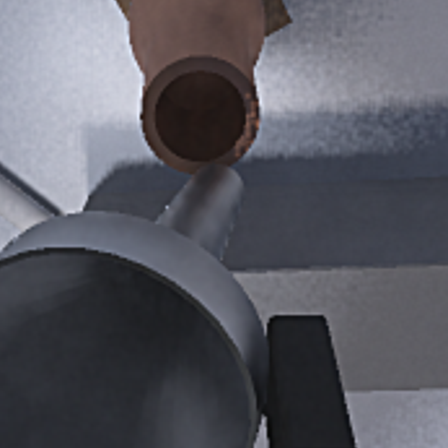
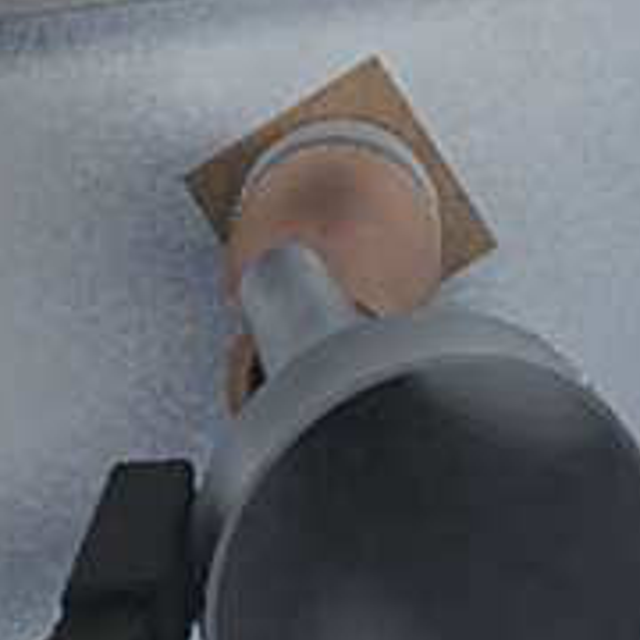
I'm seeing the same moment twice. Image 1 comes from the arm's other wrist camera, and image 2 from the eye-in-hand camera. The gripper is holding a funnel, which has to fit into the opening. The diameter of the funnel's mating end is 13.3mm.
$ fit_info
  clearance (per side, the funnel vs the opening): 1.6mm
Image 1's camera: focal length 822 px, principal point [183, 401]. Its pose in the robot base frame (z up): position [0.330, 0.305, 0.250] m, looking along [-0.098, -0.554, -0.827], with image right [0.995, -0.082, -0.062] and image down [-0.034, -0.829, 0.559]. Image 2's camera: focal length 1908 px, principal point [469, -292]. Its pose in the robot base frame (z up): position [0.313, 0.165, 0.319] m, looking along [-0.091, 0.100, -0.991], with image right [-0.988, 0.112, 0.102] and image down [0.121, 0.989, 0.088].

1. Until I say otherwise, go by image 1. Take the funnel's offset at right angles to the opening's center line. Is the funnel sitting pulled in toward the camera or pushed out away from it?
Pushed out away from the camera, 12.6 mm.
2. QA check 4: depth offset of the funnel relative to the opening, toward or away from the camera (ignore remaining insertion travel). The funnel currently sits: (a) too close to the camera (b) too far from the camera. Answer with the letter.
b
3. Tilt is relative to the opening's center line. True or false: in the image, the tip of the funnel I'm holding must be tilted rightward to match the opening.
False
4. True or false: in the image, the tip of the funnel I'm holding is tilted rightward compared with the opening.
True
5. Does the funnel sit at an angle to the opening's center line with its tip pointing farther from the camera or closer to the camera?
farther
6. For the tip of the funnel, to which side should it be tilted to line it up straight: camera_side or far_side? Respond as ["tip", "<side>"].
["tip", "camera_side"]
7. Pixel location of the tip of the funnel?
[216, 191]
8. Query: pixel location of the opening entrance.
[200, 117]
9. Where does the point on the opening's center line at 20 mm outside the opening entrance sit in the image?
[202, 165]
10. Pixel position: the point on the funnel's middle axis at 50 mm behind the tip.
[140, 321]
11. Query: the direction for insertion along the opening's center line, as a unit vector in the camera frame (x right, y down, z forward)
[0.00, -0.65, 0.76]
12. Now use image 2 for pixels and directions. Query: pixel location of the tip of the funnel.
[285, 289]
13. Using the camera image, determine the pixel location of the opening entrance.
[317, 384]
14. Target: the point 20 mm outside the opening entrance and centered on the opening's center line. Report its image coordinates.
[309, 446]
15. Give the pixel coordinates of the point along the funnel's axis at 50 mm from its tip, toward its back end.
[387, 481]
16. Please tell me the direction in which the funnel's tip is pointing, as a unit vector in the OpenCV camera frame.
[-0.28, -0.06, 0.96]
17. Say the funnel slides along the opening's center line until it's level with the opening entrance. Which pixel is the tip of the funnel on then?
[287, 280]
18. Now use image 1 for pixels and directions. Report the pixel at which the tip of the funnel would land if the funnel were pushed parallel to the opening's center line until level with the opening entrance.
[216, 182]
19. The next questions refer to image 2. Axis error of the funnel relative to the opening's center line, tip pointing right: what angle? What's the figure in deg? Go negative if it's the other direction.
-15
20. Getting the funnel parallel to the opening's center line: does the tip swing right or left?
right
